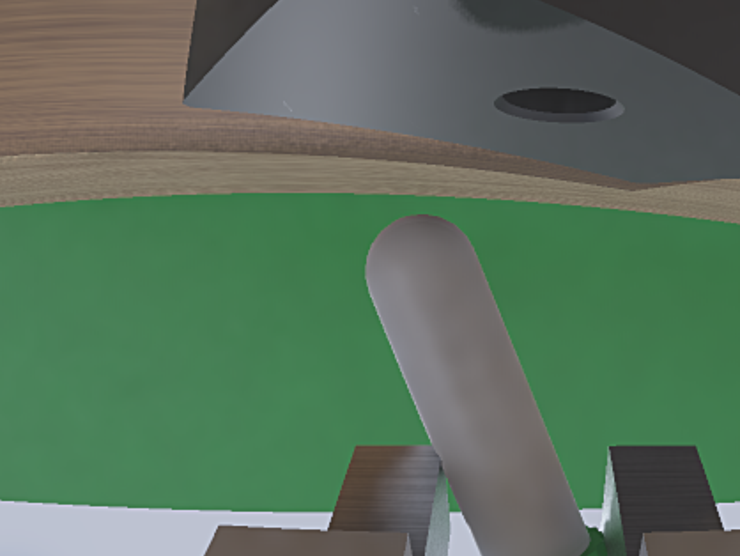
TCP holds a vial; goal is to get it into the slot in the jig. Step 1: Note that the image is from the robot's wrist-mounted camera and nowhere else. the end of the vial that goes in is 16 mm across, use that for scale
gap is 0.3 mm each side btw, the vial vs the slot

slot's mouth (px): (559, 106)
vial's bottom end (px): (401, 220)
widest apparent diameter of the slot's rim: 113 px
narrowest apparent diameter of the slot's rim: 30 px
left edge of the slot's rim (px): (502, 103)
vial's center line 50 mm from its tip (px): (532, 539)
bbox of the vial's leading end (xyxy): [391, 215, 411, 224]
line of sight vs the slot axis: 74.3°
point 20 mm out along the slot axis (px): (553, 241)
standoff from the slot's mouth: 17.9 mm
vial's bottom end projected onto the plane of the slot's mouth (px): (408, 99)
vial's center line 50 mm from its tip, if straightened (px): (396, 553)
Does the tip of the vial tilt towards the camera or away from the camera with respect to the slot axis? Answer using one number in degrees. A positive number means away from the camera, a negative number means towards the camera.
4.7
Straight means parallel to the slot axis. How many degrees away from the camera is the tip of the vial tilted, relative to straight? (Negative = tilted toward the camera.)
4.7°
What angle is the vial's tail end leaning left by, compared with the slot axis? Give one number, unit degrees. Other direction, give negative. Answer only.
-24.2
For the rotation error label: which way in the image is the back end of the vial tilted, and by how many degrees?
Right, 24.2°
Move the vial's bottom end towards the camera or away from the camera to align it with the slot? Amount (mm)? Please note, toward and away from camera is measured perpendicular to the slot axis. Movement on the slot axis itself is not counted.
away, 0.2 mm
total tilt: 24.7°
